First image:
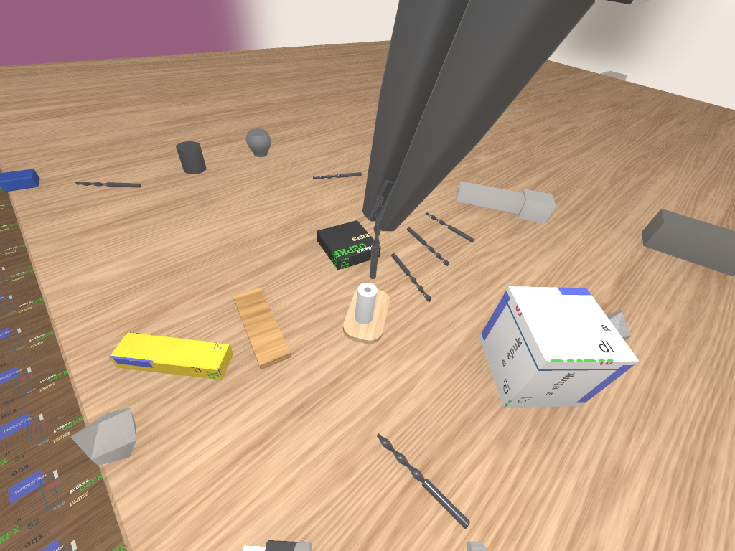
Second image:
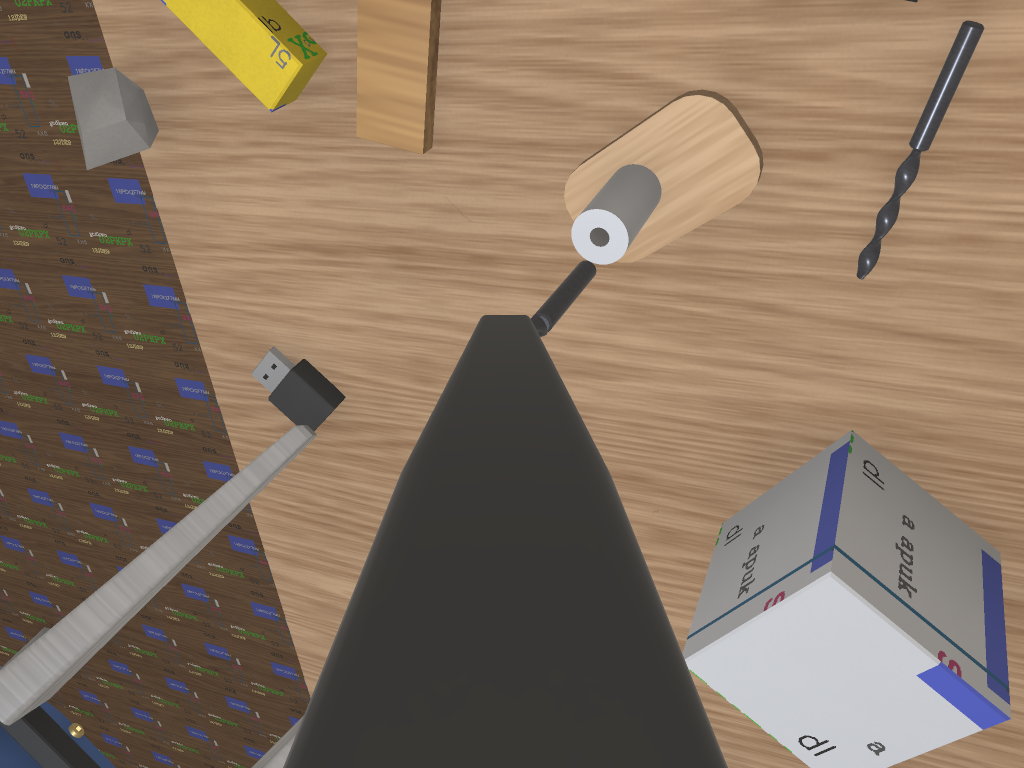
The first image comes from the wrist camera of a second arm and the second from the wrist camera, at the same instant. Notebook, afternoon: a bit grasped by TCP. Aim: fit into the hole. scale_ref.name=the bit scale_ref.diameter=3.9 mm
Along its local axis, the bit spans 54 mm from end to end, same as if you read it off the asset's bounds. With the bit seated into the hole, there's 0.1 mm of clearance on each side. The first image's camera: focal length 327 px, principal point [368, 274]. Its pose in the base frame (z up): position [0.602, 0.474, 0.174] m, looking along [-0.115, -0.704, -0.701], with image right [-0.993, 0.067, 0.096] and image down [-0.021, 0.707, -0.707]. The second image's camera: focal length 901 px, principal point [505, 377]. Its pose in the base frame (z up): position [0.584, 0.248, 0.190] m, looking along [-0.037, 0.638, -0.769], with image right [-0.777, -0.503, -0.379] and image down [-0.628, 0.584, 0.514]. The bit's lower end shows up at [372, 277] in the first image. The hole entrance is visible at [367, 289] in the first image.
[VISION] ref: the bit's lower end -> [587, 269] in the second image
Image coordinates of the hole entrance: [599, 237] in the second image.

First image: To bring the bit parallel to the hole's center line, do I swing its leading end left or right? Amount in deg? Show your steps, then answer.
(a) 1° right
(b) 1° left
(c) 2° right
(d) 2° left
Leading end at [372, 277]
50 mm back along its center line: [379, 203]
If it were straight, that would be at [383, 204]
The difference has a component of 3.8 px left
At about 2.08 px/mm, that's 3.8 / 2.08 = 1.8 mm
Its tail end leans asin(1.8 / 50) = 2° that way, so its leading end points right
Answer: d
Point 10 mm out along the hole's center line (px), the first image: [369, 278]
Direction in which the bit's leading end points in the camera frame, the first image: [-0.06, 0.71, 0.70]
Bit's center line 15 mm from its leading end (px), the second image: [559, 301]
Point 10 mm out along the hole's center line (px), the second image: [584, 257]
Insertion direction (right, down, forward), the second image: [0.38, -0.51, 0.77]
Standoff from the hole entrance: 11.6 mm
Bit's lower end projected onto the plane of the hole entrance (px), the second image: [604, 245]
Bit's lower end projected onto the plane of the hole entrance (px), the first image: [370, 290]
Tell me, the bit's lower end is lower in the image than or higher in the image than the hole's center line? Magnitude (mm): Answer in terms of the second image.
1.5 mm lower
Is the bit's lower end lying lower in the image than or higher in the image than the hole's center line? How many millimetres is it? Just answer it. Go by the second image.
1.5 mm lower
